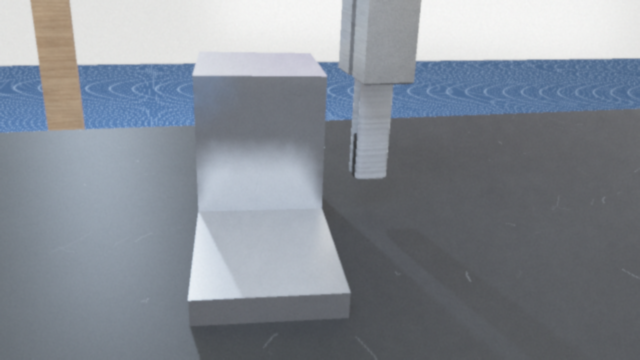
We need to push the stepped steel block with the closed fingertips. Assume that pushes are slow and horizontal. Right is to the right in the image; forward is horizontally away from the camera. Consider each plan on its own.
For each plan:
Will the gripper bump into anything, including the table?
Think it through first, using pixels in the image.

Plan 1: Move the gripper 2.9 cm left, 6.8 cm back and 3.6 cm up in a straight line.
Path of the gripper's tip: (367, 174) to (305, 145)
Height above the table: 1.6 cm to 5.2 cm
After 3.0 cm, a finger hits the stepped steel block at (321, 69).
Answer: Yes

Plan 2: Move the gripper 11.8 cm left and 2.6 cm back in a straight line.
Path of the gripper's tip: (367, 174) to (103, 187)
Height above the table: 1.6 cm to 1.6 cm
After 1.2 cm, a finger hits the stepped steel block at (314, 58).
Answer: Yes
